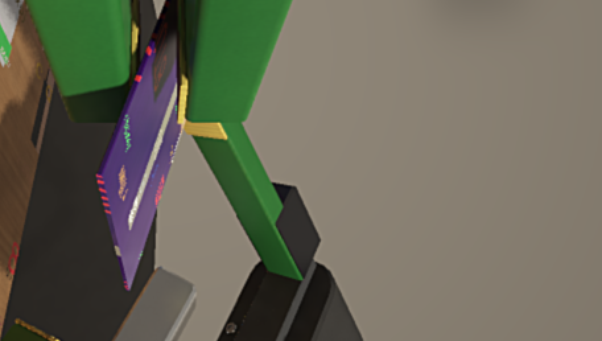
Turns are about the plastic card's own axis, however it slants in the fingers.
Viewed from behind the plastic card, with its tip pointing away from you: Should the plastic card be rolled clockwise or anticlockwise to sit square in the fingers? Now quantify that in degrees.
Anticlockwise, 18°

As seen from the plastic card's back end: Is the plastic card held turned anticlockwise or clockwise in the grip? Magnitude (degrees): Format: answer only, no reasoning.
Clockwise, 18°

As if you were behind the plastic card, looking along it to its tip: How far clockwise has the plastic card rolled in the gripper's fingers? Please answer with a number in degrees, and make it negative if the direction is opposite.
18

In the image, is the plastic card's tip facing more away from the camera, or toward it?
Away
